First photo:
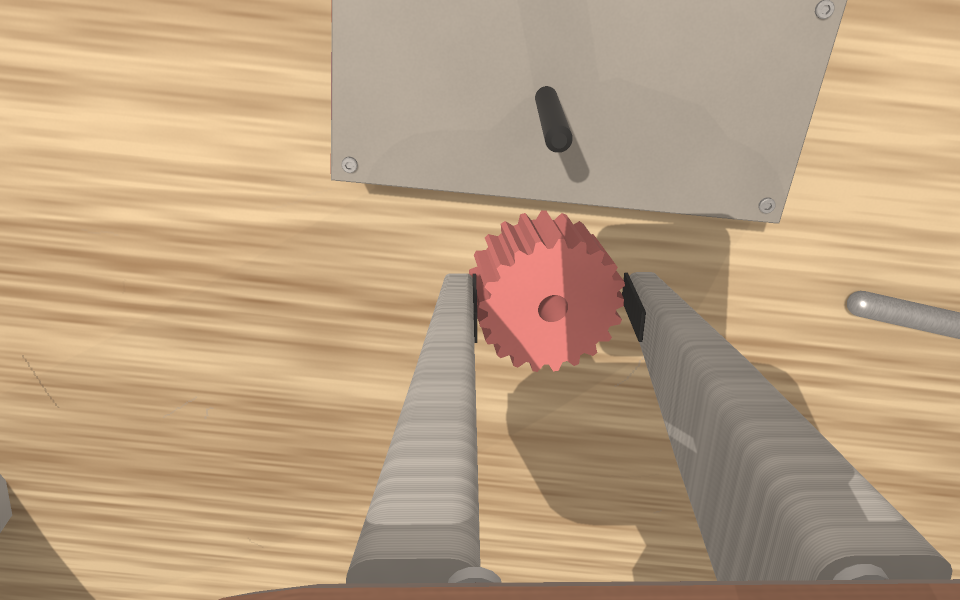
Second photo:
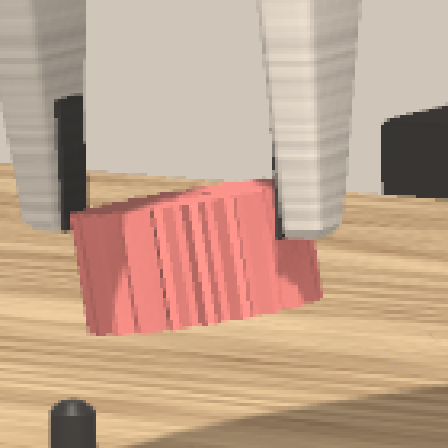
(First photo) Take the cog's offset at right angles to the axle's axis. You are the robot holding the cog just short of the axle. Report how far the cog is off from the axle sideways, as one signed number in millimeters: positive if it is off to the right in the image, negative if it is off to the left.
-10 mm
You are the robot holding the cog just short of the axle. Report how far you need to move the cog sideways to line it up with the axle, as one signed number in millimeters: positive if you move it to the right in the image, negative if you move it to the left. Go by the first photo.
+10 mm
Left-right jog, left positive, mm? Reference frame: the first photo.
-10 mm
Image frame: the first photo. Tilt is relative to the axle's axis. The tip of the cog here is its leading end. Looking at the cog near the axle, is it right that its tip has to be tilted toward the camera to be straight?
No
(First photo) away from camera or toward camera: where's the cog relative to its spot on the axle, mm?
away from camera, 28 mm
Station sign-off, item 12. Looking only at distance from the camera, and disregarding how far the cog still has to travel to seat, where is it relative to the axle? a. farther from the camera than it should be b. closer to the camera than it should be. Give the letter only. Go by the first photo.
a
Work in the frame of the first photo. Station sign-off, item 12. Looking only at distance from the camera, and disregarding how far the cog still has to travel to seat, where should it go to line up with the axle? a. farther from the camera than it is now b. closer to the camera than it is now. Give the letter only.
b
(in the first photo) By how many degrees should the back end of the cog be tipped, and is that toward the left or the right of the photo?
9°, toward the left.
